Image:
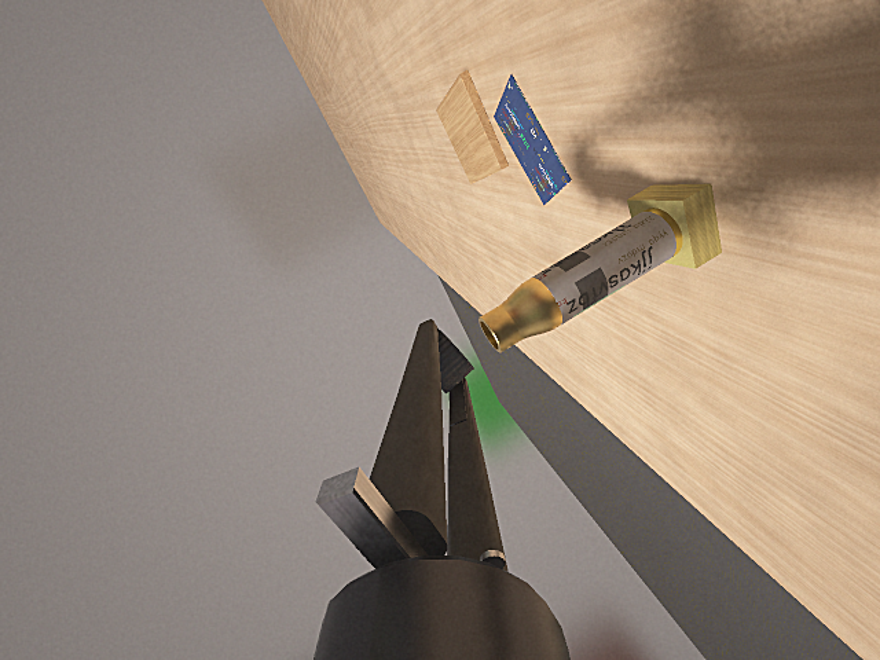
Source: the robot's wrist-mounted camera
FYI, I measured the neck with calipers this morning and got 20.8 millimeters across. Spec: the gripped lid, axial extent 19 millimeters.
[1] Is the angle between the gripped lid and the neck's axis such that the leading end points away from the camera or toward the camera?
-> toward
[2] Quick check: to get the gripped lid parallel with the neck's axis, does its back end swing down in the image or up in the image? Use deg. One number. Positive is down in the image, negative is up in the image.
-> -11.1
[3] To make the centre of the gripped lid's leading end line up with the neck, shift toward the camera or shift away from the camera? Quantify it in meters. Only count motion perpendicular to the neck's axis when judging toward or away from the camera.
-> Unclear from this view: somewhere between 0.007 m toward and 0.009 m away. A closer look or another angle would help.
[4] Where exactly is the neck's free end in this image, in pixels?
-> (489,335)
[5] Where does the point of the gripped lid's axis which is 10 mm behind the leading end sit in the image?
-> (441,361)
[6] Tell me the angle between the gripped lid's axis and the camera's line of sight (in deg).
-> 87.0
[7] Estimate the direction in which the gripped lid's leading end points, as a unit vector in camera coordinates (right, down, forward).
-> [0.74, -0.67, 0.05]
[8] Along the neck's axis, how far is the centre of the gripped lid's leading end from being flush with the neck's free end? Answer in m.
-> 0.017 m
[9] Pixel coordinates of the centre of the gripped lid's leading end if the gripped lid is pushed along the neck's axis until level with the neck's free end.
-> (485,331)
